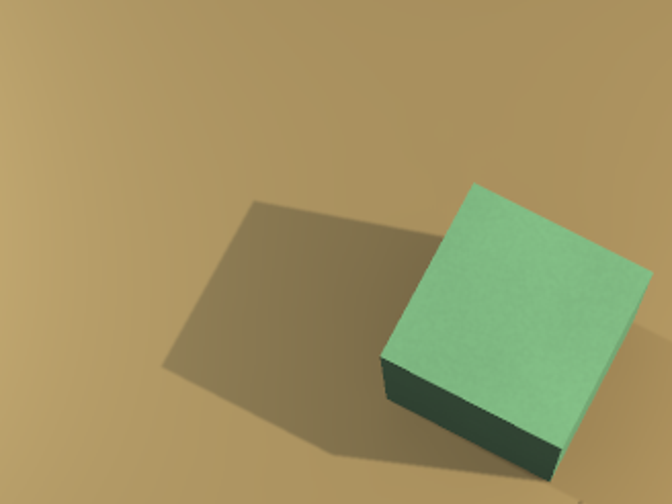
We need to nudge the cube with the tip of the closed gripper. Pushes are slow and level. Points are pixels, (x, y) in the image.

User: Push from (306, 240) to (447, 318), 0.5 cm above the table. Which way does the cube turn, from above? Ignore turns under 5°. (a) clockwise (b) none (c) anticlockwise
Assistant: b

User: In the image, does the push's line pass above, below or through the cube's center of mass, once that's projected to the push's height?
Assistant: Through it

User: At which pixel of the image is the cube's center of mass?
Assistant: (513, 338)

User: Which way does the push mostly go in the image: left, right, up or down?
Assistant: right
